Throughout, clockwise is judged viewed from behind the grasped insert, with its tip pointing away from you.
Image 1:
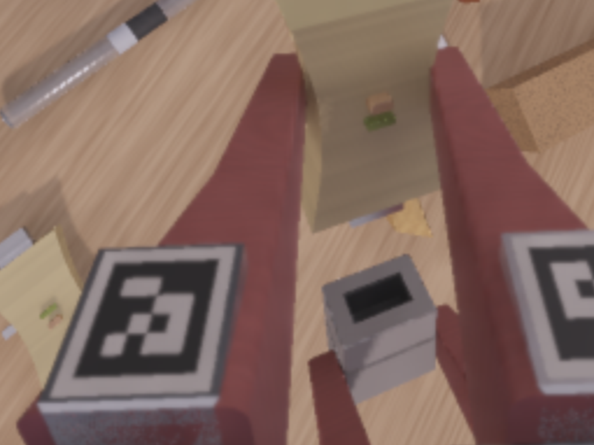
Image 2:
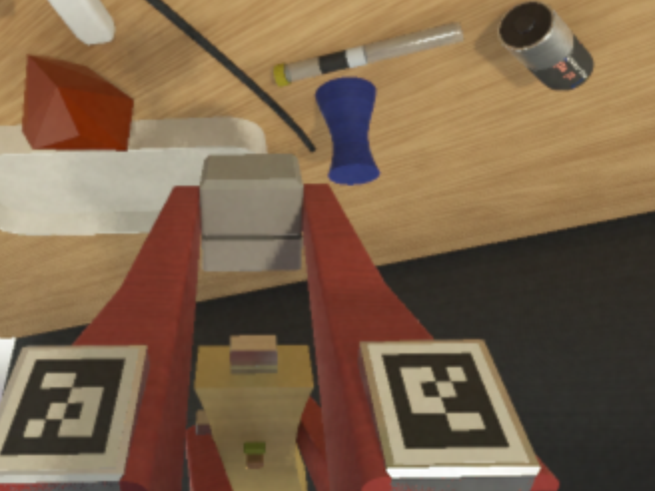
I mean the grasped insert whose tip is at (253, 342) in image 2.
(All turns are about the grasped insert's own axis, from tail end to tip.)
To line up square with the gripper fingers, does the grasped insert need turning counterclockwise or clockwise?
clockwise
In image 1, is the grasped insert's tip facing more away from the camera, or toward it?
away
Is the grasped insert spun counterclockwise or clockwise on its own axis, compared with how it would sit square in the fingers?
counterclockwise
